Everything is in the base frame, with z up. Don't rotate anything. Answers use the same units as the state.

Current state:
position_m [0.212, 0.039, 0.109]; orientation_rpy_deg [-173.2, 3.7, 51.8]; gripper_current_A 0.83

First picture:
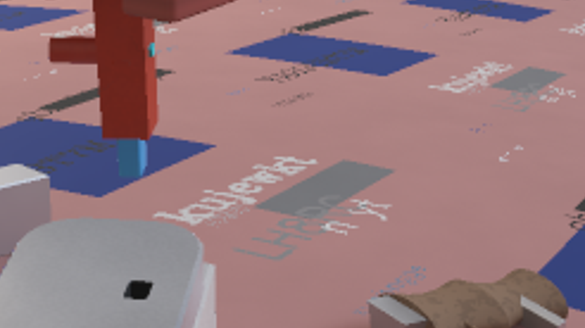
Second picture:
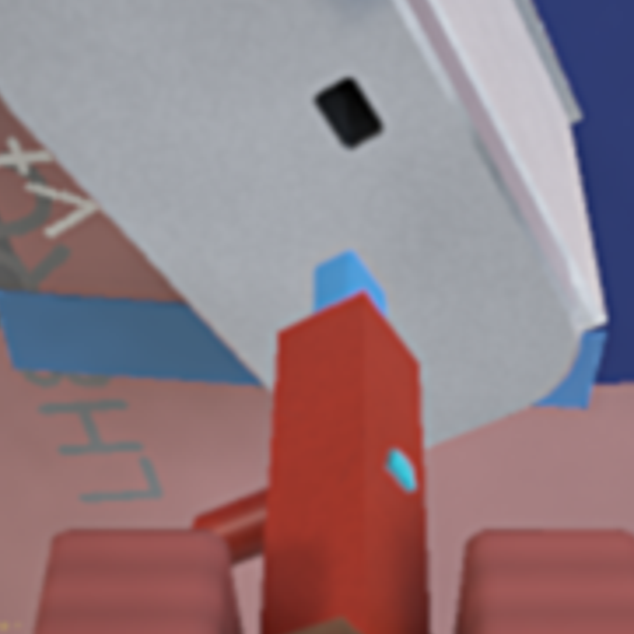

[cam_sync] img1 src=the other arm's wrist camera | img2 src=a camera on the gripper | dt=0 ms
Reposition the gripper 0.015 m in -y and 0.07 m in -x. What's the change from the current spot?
[-0.070, -0.015, 0.000]
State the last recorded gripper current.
0.83 A
